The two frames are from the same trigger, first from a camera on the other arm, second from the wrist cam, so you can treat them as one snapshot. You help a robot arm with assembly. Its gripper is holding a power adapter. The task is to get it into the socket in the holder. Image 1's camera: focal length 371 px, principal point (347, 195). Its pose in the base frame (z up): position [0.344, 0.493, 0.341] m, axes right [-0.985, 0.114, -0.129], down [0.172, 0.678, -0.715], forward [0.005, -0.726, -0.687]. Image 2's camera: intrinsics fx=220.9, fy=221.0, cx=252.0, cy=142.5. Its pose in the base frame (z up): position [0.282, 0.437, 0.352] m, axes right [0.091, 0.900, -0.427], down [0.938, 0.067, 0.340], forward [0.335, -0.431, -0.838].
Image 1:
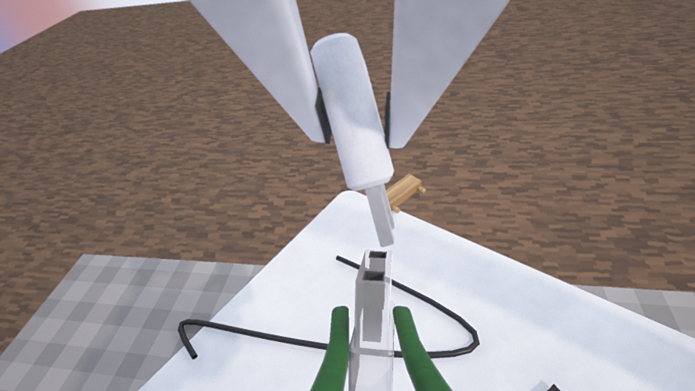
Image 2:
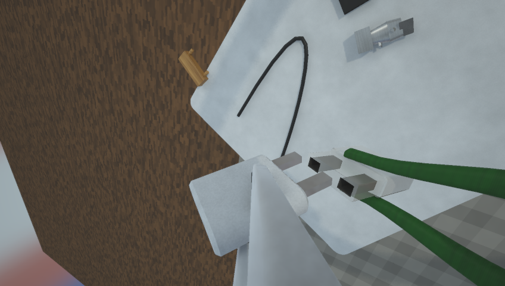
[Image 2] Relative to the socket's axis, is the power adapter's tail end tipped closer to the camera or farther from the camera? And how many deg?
farther, 10°
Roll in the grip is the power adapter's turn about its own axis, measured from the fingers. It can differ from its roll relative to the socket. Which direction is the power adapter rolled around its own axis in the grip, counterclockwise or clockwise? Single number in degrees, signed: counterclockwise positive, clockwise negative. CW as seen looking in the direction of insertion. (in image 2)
0
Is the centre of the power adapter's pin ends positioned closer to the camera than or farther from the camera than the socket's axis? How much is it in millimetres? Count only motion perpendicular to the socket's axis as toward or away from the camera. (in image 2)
farther, 1 mm
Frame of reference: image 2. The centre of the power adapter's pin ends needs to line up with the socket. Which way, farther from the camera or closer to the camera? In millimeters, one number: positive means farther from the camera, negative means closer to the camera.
-1
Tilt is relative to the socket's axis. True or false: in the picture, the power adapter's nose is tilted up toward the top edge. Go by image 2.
True
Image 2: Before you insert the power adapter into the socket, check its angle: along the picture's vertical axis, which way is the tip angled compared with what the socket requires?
Up
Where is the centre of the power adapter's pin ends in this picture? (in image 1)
(388, 235)
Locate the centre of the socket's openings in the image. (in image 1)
(376, 264)
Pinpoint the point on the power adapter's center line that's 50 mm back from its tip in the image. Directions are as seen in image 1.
(347, 82)
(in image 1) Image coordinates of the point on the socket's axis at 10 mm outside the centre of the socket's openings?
(376, 232)
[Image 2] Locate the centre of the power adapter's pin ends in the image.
(312, 166)
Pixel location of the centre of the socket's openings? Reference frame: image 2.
(328, 175)
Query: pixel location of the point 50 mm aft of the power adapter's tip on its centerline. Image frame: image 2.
(220, 206)
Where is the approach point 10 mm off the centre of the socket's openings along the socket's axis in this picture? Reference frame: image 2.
(313, 177)
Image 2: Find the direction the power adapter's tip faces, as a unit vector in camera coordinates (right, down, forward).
[0.89, -0.31, 0.34]
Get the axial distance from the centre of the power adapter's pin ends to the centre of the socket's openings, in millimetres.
8 mm
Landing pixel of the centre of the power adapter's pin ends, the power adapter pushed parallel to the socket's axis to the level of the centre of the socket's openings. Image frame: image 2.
(324, 164)
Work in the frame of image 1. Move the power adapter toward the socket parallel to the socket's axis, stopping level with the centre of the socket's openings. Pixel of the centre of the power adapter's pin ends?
(388, 260)
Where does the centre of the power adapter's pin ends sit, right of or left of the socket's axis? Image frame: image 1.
right
